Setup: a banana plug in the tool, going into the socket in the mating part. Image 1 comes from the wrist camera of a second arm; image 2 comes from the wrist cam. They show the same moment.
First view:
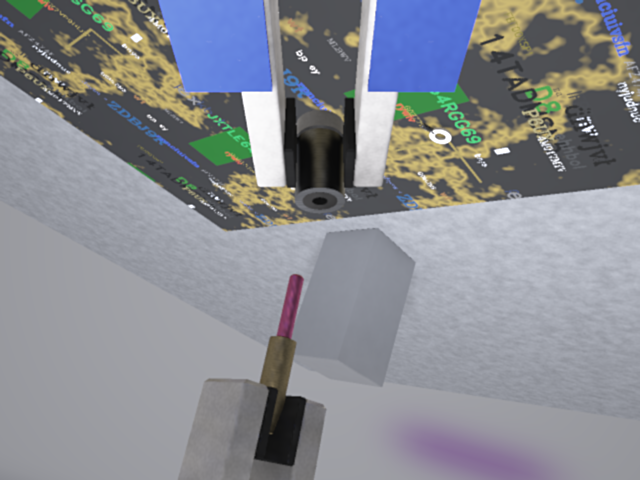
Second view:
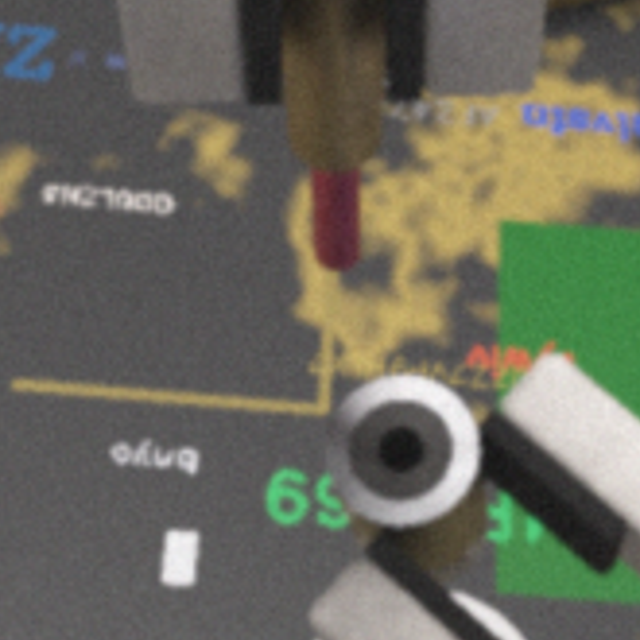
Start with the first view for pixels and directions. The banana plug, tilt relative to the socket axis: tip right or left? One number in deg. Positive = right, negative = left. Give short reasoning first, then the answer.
Tip at [297, 275]
20 mm back along its center line: [281, 347]
If it were straight, that would be at [295, 348]
The difference has a component of 14.2 px left
At about 3.89 px/mm, that's 14.2 / 3.89 = 3.7 mm
Its rear end leans asin(3.7 / 20) = 11° that way, so its tip points right
=> 11
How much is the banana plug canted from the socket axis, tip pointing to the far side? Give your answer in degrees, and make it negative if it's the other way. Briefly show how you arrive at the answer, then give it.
Tip at [297, 275]
20 mm back along its center line: [281, 347]
If it were straight, that would be at [295, 348]
The difference has a component of 0.9 px to the far side
At about 1.02 px/mm, that's 0.9 / 1.02 = 0.9 mm
Its rear end leans asin(0.9 / 20) = 3° that way, so its tip points to the near side
=> -3
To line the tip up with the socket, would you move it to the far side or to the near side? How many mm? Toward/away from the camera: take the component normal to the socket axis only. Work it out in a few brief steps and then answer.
The first view: tip at [297, 275], socket at [319, 201]
The second view: tip at [337, 254], socket at [401, 449]
Let g be the gap along the axis, d the offset away from the first view's camera, and s the offset to the right in the first view
s ≈ -5.9 mm
In the first view it looks 20.4 mm out along the axis: 0.86 g + 0.5 d + 0.01 s = 20.4
In the second view it looks 16.9 mm out along the axis: 0.29 g + 0.82 d - 0.49 s = 16.9
Solving: g = 17.4 mm, d = 10.9 mm
=> Near side, 10.9 mm
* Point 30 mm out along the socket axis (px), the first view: [319, 307]
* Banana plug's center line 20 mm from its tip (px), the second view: [334, 117]
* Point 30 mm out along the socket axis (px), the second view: [368, 338]
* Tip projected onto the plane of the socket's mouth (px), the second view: [358, 324]
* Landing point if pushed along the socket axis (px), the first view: [298, 220]
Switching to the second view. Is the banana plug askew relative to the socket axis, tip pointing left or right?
Left
